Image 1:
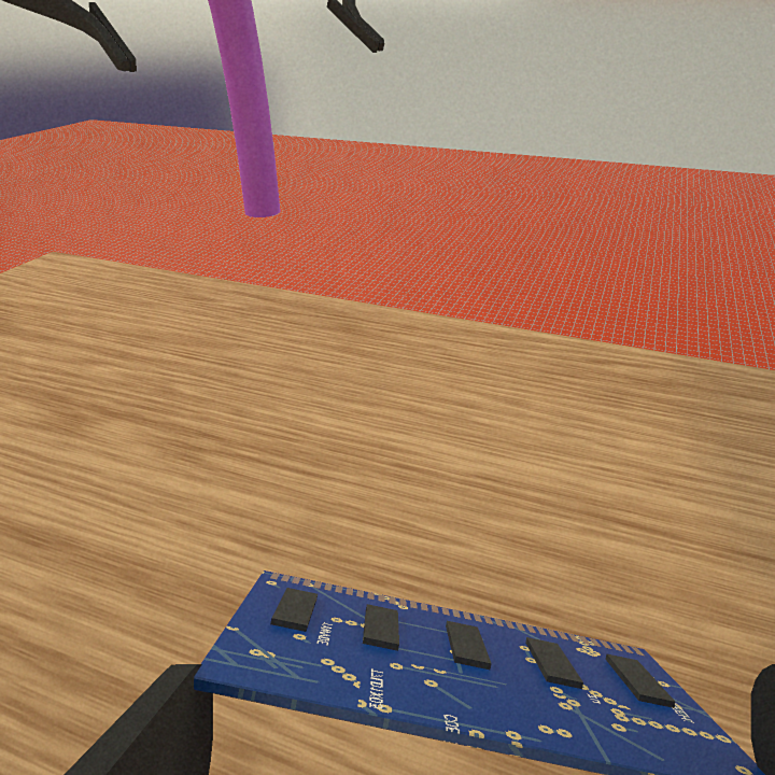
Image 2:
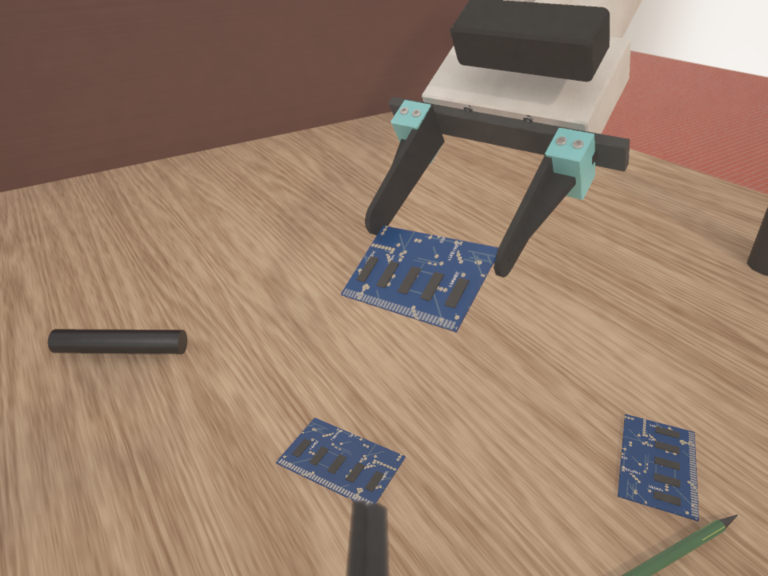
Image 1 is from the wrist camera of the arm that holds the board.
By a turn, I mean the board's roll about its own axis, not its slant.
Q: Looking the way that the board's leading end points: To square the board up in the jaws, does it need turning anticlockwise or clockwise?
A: anticlockwise
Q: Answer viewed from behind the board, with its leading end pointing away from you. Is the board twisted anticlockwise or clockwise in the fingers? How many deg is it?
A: 11.7° clockwise
